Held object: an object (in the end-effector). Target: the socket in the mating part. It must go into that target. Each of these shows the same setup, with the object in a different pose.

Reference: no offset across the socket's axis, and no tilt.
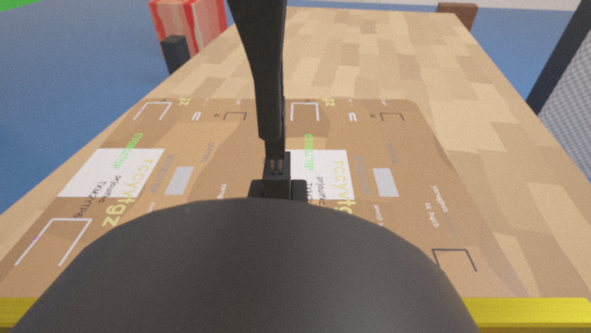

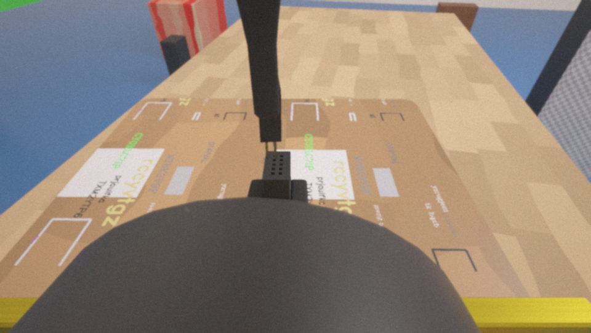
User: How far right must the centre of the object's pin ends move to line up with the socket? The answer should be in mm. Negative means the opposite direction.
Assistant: 2

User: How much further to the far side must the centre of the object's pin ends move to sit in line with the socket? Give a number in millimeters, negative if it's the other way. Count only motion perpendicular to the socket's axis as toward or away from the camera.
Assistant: 5

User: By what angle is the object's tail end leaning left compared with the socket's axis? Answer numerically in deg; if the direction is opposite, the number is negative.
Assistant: -1.0

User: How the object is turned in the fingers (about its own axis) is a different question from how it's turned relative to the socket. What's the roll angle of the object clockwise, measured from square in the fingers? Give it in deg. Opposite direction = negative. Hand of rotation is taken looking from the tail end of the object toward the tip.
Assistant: 0.0
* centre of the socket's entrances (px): [277, 164]
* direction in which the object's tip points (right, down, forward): [-0.02, 0.81, 0.58]
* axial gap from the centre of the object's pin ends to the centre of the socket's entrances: 10 mm
